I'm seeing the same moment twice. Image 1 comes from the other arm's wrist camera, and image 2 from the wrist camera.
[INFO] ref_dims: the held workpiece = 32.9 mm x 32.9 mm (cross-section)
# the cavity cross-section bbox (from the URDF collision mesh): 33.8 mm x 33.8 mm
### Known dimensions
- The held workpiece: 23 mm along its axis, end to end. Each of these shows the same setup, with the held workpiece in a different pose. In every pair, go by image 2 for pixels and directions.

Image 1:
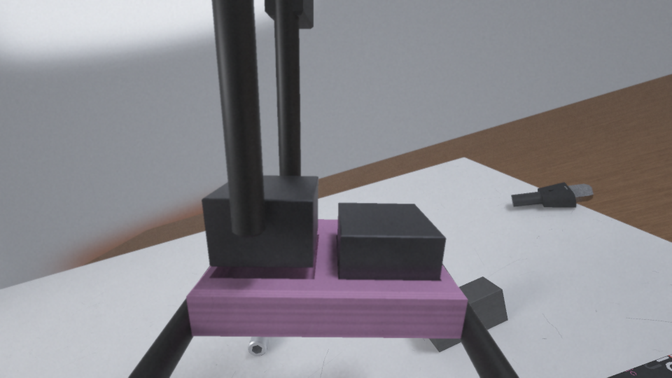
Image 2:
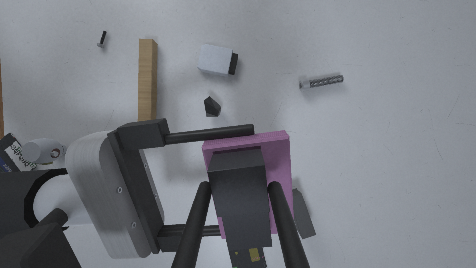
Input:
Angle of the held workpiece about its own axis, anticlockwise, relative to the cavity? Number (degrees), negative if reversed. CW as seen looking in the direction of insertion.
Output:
0
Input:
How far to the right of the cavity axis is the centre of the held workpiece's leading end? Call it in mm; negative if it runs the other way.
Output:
0
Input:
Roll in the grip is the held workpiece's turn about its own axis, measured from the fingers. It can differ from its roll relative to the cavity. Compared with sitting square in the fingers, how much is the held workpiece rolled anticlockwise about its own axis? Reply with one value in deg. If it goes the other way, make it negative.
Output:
8
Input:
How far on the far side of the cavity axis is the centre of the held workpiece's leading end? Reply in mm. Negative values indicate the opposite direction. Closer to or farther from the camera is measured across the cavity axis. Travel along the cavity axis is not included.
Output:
0

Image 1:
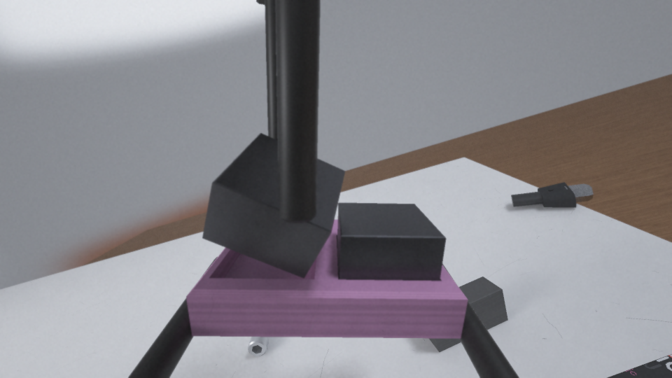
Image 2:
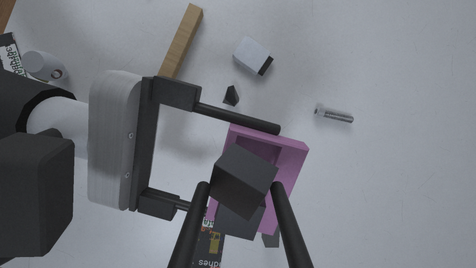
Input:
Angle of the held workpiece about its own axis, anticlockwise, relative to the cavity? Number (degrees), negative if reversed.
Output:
-5
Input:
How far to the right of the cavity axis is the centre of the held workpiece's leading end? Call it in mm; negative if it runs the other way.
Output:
-4
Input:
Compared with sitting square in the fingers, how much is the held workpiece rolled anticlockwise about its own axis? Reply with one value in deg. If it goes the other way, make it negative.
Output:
-16

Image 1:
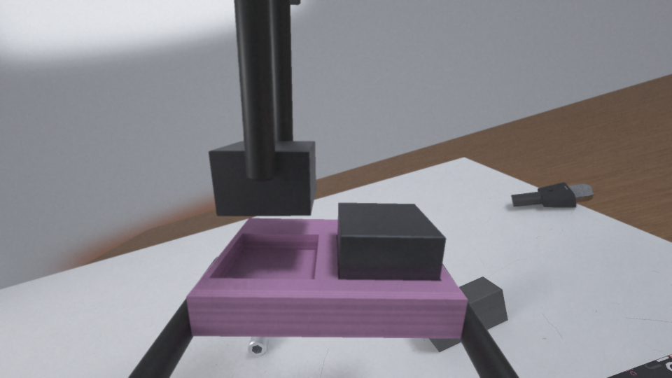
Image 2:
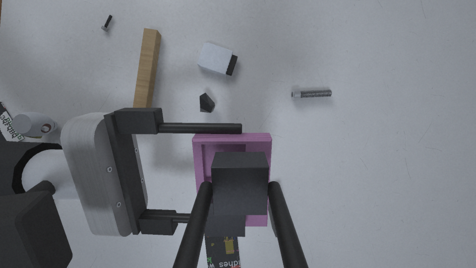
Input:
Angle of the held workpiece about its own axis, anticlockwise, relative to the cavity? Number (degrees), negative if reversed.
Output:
0
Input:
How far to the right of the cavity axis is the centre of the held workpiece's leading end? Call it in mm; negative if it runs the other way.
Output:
12
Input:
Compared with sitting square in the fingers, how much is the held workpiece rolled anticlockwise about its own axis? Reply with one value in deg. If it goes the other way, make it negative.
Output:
0
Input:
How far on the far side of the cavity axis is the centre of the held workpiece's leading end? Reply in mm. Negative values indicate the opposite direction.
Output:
-3

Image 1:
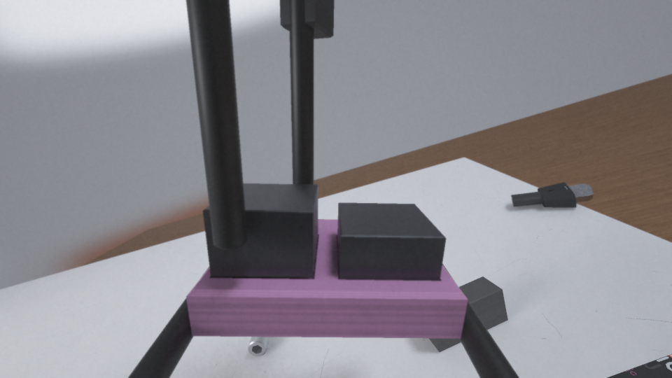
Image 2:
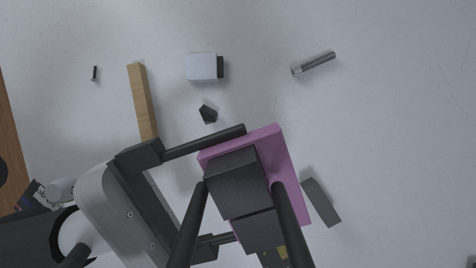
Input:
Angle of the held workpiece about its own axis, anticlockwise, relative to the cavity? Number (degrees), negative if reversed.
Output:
0
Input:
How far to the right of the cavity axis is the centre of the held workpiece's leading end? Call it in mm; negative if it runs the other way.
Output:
0
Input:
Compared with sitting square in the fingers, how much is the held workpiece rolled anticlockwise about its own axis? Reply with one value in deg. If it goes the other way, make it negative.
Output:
21
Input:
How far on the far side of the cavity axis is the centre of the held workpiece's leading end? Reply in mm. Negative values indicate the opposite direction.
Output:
0
